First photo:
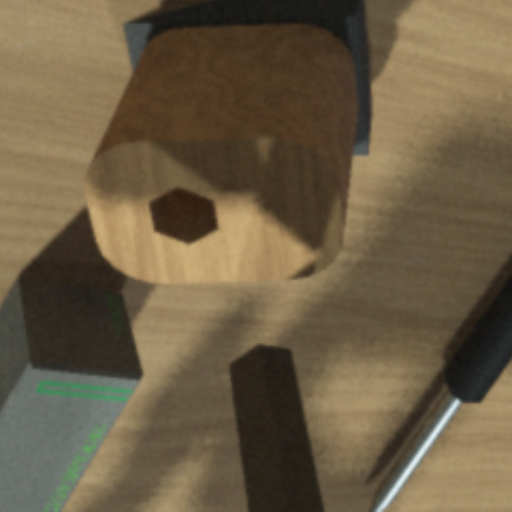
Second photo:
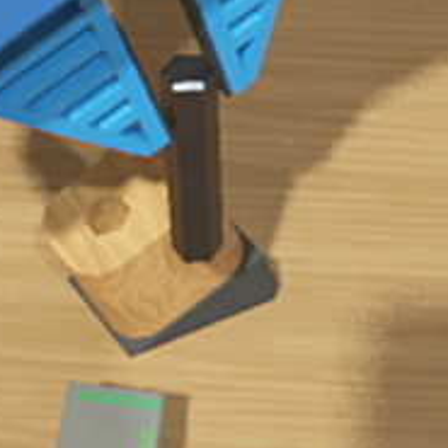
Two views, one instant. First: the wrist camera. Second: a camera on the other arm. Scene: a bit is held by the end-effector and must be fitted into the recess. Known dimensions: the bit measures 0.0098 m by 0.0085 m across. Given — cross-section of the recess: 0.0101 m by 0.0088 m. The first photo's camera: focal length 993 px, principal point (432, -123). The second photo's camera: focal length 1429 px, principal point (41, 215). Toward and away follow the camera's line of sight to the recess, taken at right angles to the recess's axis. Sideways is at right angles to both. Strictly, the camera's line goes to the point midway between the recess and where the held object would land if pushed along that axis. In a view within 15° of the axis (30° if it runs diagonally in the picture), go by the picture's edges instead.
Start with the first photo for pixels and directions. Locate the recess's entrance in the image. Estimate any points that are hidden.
(183, 216)

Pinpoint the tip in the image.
(260, 365)

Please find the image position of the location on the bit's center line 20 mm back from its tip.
(284, 502)

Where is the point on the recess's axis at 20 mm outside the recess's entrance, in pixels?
(143, 343)

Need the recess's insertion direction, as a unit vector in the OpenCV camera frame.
[0.00, -0.42, 0.91]

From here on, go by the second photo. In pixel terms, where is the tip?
(197, 248)

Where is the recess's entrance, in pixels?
(107, 215)

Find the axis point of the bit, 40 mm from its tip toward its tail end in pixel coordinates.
(188, 88)

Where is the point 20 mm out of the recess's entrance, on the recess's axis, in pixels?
(72, 159)

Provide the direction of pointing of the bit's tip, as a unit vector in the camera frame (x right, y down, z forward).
[0.12, 0.68, 0.72]

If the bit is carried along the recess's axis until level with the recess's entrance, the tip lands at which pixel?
(204, 260)

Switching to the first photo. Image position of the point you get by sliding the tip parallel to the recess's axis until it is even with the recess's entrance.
(265, 337)

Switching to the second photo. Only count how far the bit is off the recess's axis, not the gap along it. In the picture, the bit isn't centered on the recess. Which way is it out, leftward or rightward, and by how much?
Rightward, 11.8 mm

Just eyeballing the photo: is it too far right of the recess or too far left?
It's too far right.

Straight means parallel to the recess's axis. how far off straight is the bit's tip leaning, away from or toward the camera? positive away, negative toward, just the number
-2.5°

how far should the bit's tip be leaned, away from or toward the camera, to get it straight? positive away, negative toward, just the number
+2.5°

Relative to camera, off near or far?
Near

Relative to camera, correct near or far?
Far

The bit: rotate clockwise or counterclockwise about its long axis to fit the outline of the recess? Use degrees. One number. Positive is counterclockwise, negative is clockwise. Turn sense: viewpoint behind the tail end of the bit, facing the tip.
2.4

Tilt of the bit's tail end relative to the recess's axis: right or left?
Right

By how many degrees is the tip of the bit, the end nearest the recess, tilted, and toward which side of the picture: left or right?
16.9° to the left

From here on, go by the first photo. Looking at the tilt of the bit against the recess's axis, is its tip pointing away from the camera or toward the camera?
Away

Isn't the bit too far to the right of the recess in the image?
Yes
